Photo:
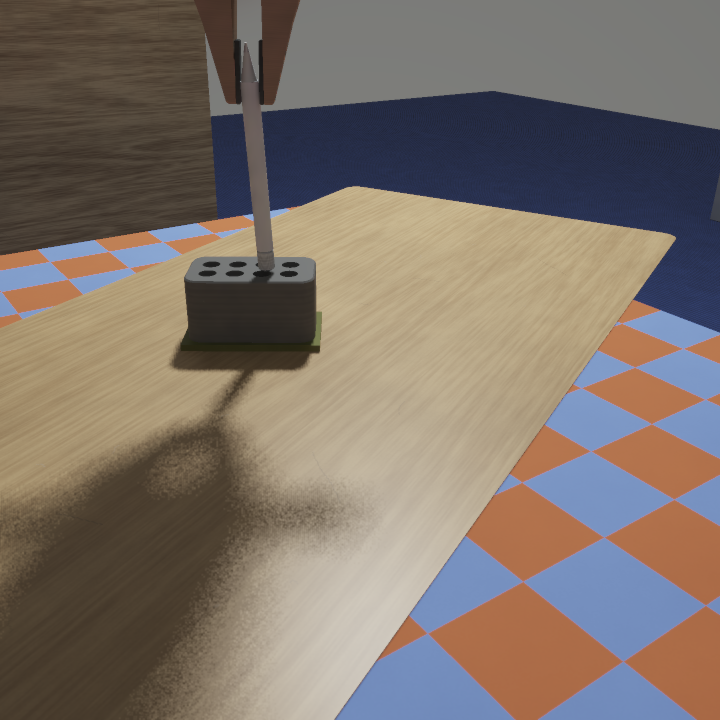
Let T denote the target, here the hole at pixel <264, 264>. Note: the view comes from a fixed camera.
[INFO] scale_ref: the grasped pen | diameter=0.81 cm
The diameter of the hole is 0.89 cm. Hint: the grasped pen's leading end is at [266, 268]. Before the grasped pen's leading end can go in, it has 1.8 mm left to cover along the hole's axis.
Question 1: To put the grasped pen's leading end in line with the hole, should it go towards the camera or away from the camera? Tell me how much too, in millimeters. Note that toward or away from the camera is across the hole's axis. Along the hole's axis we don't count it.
away, 11 mm
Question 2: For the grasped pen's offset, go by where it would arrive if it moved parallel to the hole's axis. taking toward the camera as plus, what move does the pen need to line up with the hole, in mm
-11 mm
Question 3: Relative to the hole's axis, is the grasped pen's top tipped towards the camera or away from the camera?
towards
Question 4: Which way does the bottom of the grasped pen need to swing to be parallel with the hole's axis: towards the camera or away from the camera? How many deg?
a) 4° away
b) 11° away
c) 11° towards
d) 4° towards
d
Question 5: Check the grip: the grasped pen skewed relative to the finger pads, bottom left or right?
right
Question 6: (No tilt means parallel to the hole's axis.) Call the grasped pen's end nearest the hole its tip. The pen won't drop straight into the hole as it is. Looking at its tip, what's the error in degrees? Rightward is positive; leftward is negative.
+3°
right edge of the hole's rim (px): [273, 264]
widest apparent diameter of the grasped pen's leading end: 12 px
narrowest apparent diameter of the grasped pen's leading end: 5 px
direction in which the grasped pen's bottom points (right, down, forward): [0.03, 0.86, 0.50]
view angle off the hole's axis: 71°
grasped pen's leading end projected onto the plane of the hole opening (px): [266, 272]
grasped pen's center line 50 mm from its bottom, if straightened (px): [262, 165]
